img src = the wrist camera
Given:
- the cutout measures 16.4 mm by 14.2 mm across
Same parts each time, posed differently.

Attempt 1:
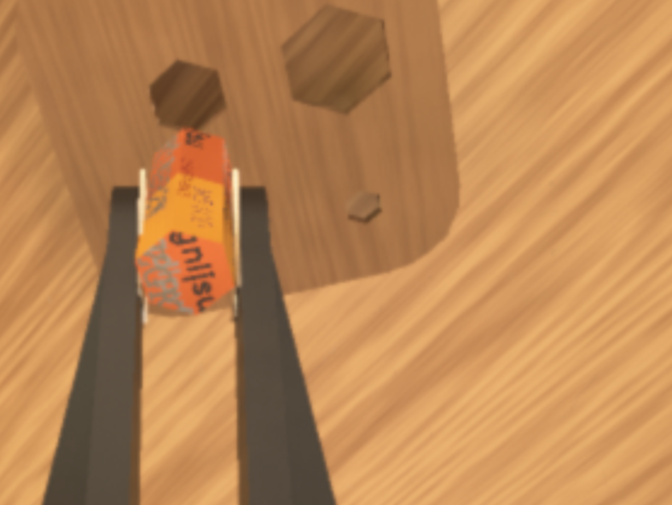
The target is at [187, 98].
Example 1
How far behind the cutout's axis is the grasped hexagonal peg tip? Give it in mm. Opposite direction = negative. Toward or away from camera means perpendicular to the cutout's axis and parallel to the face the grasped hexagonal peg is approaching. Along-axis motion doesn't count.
3.9

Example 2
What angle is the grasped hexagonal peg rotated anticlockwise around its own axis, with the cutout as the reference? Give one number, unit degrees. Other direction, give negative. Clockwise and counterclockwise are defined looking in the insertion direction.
0

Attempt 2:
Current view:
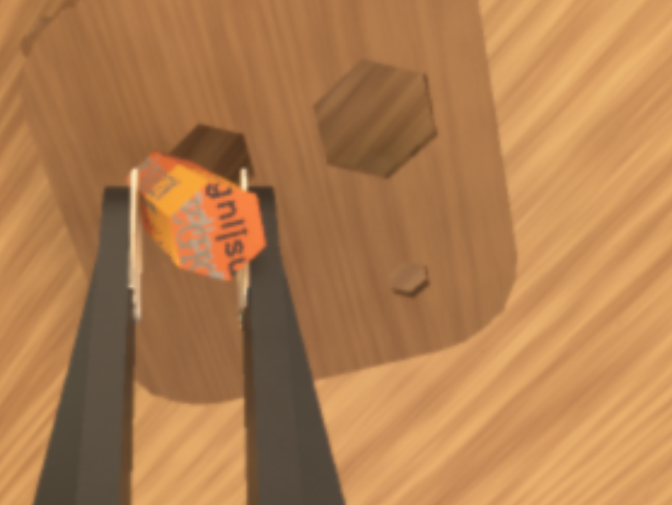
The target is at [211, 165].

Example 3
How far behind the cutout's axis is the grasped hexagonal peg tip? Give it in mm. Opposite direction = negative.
3.0

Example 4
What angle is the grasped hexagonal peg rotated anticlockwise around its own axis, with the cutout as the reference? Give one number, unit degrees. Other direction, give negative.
-6

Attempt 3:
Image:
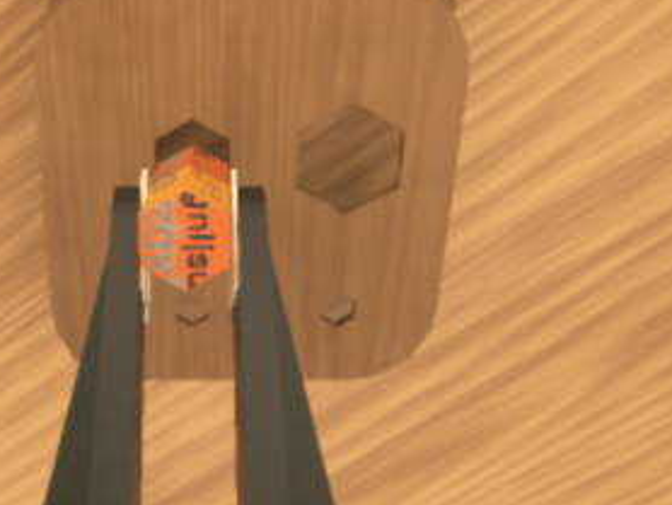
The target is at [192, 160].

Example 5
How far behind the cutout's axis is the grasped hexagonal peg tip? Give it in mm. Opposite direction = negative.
0.0

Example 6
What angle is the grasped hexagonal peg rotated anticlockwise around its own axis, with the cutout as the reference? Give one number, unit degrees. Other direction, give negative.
0

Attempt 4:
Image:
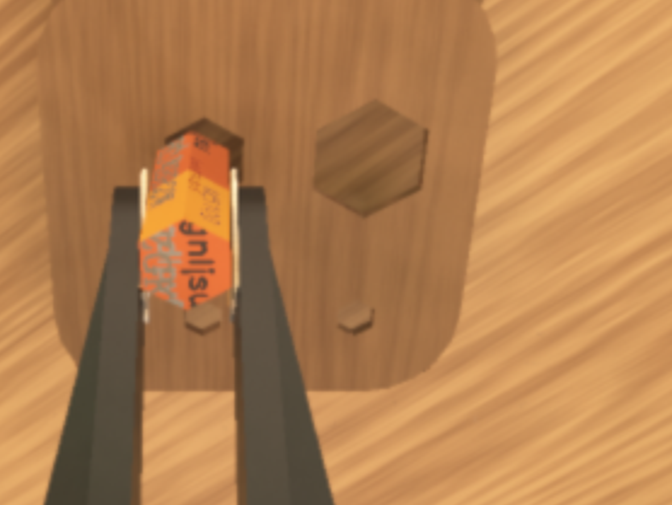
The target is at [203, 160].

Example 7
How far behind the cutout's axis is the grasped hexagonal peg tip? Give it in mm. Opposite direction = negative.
0.0

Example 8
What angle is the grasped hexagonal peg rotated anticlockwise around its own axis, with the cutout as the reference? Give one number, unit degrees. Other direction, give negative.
2

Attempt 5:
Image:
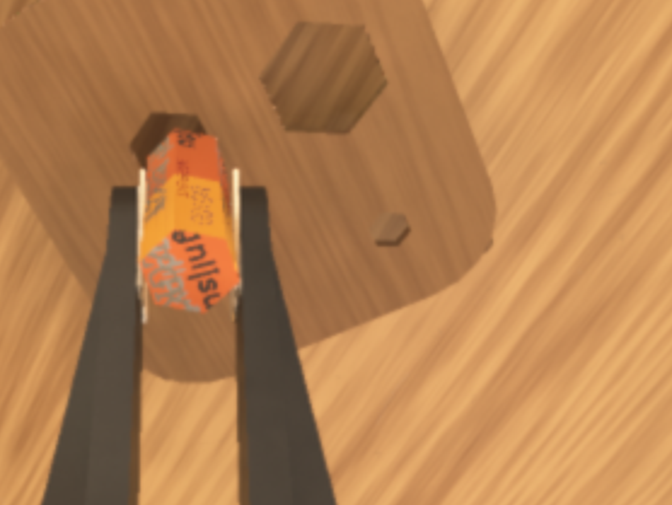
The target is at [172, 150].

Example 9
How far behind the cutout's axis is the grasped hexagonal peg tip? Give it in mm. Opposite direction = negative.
0.0

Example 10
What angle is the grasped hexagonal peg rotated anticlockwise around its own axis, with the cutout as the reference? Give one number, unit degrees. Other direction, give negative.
-9

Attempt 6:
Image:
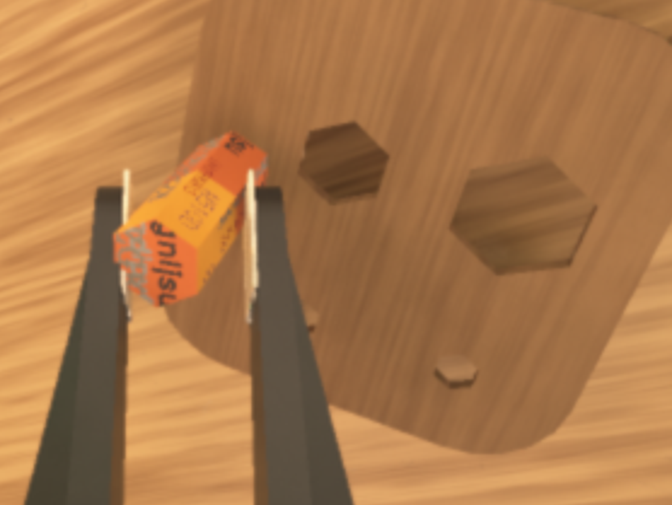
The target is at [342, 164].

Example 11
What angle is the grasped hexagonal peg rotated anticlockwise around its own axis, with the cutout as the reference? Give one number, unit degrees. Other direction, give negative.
10

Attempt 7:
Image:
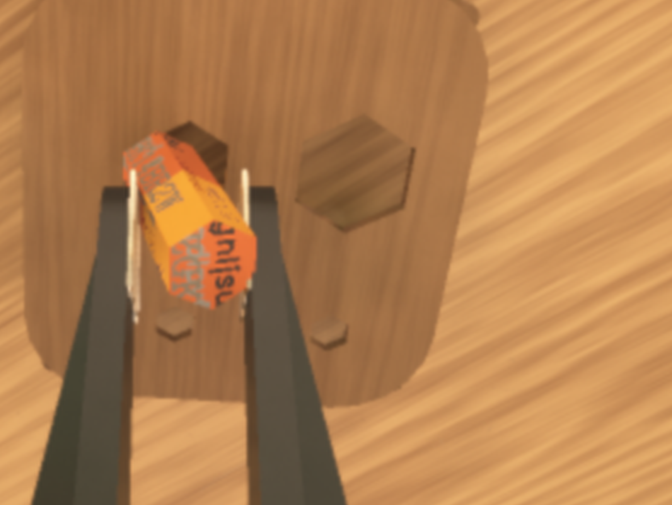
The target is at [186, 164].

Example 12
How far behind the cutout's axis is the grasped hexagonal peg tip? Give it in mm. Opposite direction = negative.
0.3

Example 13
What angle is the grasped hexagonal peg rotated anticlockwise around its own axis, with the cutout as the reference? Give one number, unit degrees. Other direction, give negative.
4

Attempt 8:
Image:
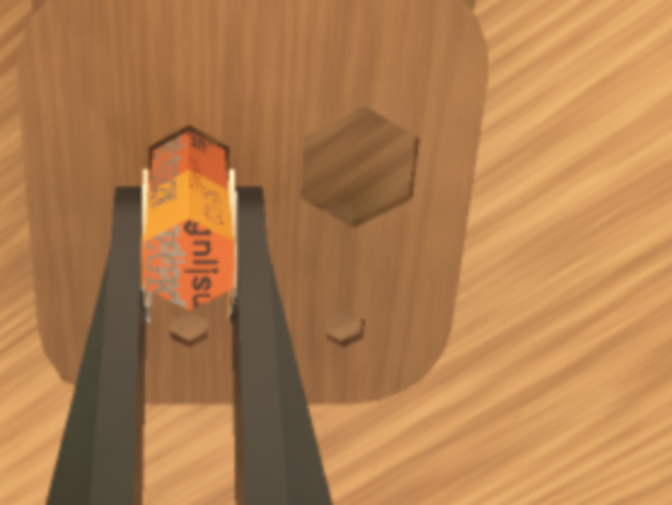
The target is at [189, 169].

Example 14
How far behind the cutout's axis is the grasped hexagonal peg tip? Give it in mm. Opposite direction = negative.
0.0

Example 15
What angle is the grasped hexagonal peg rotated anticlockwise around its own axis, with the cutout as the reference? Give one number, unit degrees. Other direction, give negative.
0
